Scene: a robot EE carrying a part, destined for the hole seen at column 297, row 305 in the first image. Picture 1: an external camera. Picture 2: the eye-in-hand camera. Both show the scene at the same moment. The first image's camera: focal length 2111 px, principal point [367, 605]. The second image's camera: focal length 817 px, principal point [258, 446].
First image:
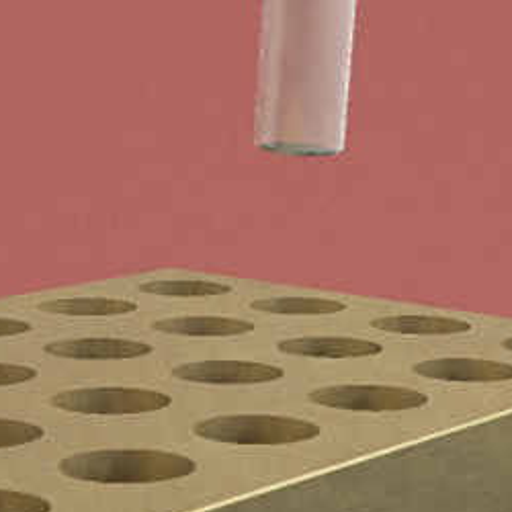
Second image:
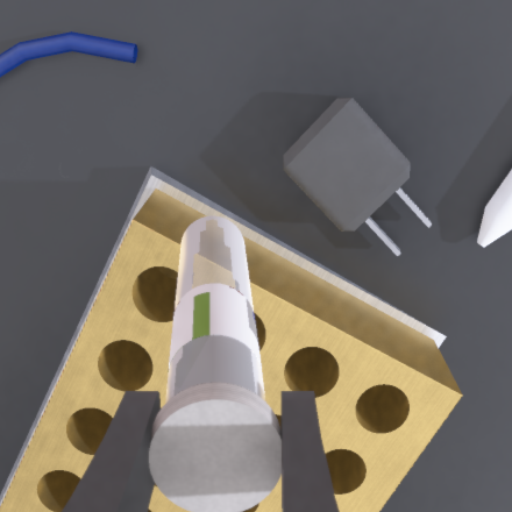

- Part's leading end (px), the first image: [298, 149]
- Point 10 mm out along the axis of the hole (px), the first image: [298, 243]
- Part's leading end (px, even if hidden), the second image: [212, 246]
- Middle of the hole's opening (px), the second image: [237, 334]
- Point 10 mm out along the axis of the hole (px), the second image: [236, 346]
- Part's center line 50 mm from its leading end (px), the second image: [214, 323]
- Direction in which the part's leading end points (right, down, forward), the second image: [-0.05, -0.50, 0.86]
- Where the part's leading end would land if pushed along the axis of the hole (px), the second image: [218, 227]
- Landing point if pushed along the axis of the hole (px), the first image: [296, 275]
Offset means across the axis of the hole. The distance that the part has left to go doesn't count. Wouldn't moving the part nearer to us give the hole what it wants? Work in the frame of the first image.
Yes
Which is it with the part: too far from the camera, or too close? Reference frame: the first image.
Too far from the camera, 30.1 mm.
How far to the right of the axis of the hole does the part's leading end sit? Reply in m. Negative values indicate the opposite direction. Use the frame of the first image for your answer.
-0.0003
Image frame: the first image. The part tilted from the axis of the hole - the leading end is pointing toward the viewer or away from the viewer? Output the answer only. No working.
Away
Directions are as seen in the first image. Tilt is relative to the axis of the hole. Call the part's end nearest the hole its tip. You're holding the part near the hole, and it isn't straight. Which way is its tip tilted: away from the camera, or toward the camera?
away
